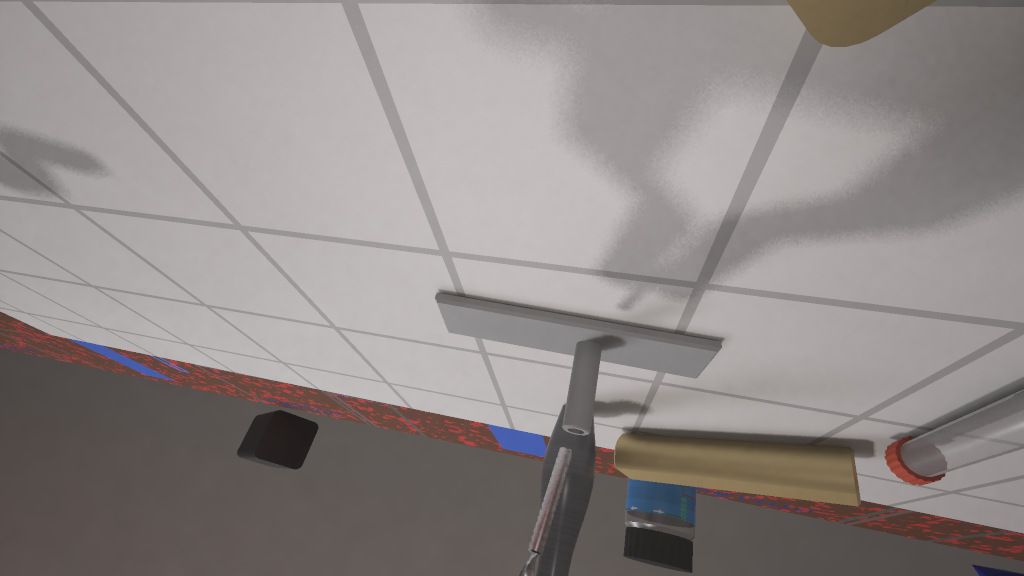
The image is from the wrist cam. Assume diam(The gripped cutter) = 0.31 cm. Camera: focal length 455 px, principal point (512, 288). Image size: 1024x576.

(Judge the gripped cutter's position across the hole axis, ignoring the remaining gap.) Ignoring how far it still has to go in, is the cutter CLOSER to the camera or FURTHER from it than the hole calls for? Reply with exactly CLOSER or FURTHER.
CLOSER
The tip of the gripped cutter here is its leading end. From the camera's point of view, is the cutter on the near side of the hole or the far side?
The near side.
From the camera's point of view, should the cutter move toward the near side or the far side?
Toward the far side.
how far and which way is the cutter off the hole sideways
2 mm left
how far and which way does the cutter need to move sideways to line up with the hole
2 mm right
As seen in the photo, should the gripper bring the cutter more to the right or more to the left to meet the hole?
It should bring it more to the right.
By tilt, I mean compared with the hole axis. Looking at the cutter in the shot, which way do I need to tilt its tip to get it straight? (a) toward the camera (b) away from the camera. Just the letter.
a
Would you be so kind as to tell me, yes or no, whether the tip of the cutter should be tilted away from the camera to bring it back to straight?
No
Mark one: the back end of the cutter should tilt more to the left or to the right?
right
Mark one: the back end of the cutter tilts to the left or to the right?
left
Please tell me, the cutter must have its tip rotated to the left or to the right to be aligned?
To the left.
